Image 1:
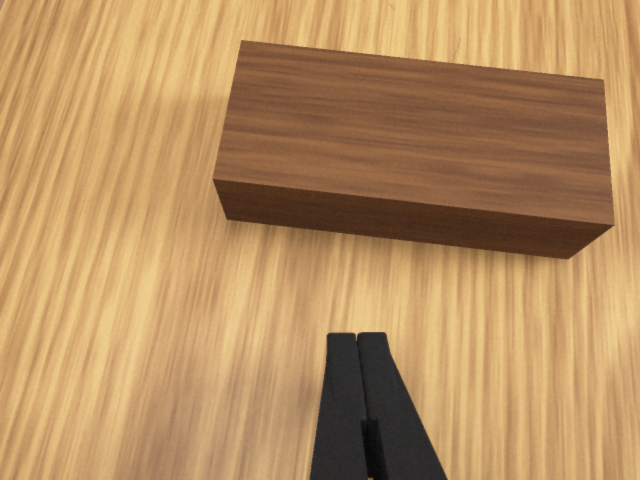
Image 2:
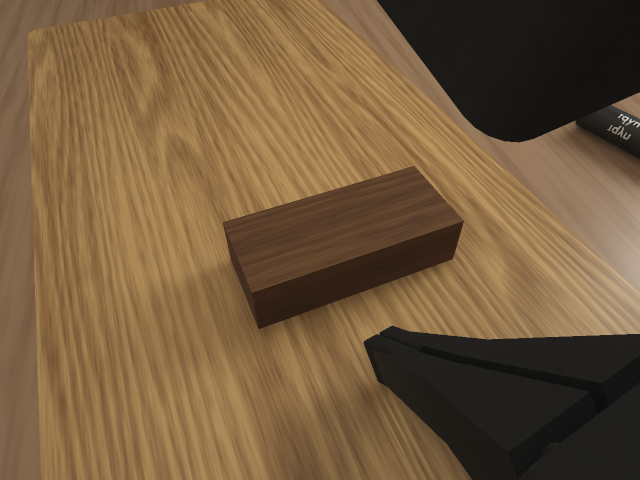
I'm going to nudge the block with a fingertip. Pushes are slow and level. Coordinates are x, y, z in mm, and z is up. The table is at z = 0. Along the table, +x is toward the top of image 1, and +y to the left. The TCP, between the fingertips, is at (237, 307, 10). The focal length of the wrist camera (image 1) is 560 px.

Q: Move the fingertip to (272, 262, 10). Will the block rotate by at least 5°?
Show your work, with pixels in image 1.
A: The push goes from (355, 360) to (542, 205).
In image 1, it goes mostly right.
The center of mass is at (408, 152).
The push's line passes below the center of mass.
Pushing right, below the center of mass, turns it counterclockwise.
Answer: Yes

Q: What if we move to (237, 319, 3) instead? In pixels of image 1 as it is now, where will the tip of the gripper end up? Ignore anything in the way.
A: (297, 364)
